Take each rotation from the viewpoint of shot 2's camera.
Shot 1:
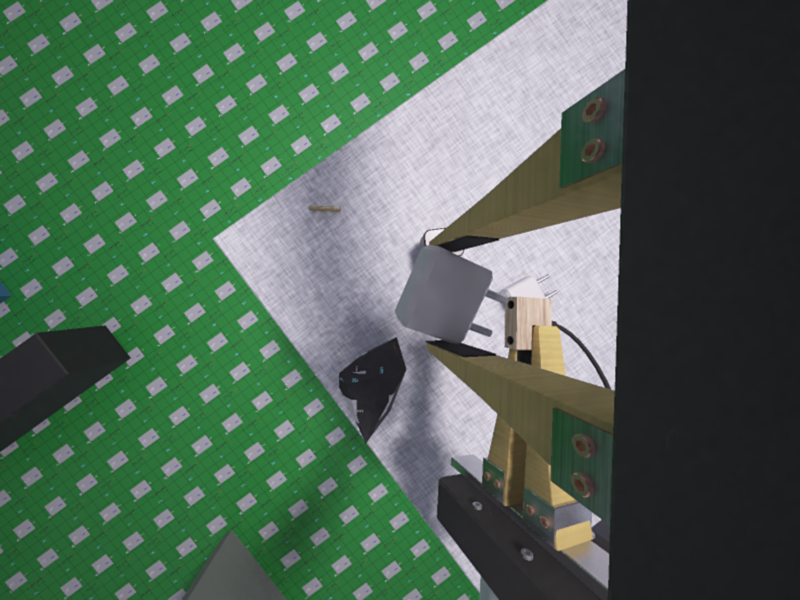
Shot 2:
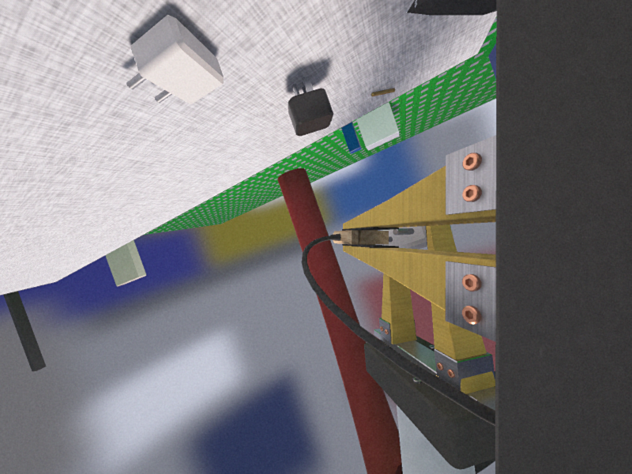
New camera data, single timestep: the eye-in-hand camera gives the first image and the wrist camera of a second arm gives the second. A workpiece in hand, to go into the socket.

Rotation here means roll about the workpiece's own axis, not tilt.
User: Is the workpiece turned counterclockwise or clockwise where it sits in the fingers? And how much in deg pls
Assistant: Counterclockwise, 14 deg
